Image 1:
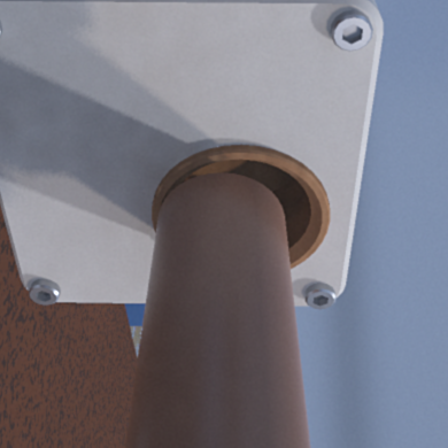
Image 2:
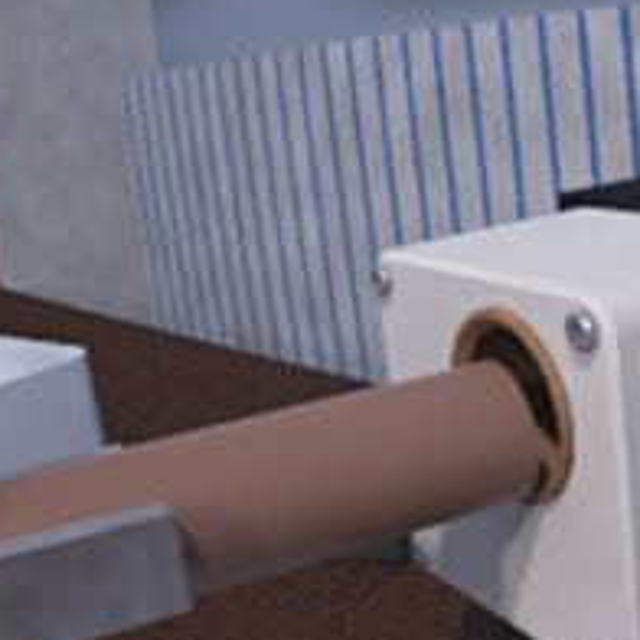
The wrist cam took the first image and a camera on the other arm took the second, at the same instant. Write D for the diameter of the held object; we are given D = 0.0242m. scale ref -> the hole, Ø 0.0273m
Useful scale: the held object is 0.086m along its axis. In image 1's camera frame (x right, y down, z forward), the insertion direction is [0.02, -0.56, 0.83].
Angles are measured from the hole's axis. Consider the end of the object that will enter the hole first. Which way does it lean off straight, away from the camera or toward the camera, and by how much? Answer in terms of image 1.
Away from the camera, 4°
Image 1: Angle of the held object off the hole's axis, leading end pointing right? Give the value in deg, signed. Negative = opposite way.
-1
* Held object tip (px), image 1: (221, 224)
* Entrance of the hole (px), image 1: (240, 221)
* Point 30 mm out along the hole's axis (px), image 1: (239, 360)
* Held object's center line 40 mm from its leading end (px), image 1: (218, 419)
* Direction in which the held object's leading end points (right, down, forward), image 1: [0.00, -0.50, 0.86]
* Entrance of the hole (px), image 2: (503, 408)
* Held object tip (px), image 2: (500, 430)
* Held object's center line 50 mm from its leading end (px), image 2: (214, 509)
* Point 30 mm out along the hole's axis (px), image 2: (343, 460)
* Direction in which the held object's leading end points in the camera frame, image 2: [0.85, -0.20, 0.49]
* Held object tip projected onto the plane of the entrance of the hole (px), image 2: (505, 429)
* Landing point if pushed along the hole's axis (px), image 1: (221, 220)
